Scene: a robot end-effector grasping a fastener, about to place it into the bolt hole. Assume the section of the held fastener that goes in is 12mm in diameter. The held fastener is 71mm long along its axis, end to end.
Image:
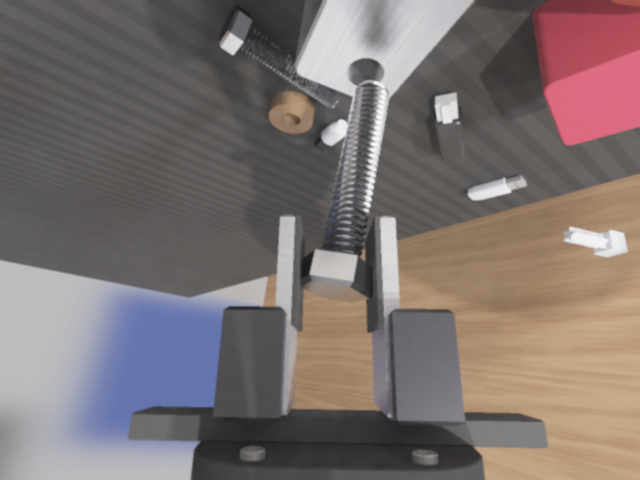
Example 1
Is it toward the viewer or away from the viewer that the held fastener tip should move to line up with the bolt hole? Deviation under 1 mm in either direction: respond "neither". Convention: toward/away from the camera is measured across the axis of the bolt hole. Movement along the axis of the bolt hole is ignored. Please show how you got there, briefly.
Leading end at x=371, y=93, bolt hole at x=365, y=73
Gap along the axis ≈ 12.0 mm
Pushed straight in, it lands at x=373, y=66
Its miss has a component of 7.2 px toward the viewer
Scale that way ≈ 2.24 px/mm
Offset = 7.2 / 2.24 = 3.2 mm
Answer: away
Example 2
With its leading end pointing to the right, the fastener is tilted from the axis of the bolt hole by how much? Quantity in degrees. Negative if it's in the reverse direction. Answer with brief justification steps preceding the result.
Leading end at x=371, y=93
50 mm back along its center line: x=346, y=224
If it were straight, that would be at x=362, y=229
The difference has a component of 16.2 px to the left
At about 3.46 px/mm, that's 16.2 / 3.46 = 4.7 mm
Its rear end leans asin(4.7 / 50) = 5° that way, so its leading end points to the right
Answer: 5
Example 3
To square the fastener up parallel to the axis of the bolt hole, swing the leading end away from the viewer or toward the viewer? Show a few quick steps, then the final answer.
Leading end at x=371, y=93
50 mm back along its center line: x=346, y=224
If it were straight, that would be at x=362, y=229
The difference has a component of 3.0 px toward the viewer
At about 1.32 px/mm, that's 3.0 / 1.32 = 2.3 mm
Its rear end leans asin(2.3 / 50) = 3° that way, so its leading end points away from the viewer
Answer: toward
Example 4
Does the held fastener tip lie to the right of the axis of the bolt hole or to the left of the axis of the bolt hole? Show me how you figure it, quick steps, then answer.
Leading end at x=371, y=93, bolt hole at x=365, y=73
Gap along the axis ≈ 12.0 mm
Pushed straight in, it lands at x=373, y=66
Its miss has a component of 7.8 px to the right
Scale that way ≈ 2.82 px/mm
Offset = 7.8 / 2.82 = 2.8 mm
Answer: right
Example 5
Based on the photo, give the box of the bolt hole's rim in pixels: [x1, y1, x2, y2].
[346, 57, 384, 87]
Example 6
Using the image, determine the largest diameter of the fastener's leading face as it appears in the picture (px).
34
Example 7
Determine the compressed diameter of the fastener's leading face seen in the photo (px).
26
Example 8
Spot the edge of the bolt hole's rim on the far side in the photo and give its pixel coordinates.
x=364, y=87
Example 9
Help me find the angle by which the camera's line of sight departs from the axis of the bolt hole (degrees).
45
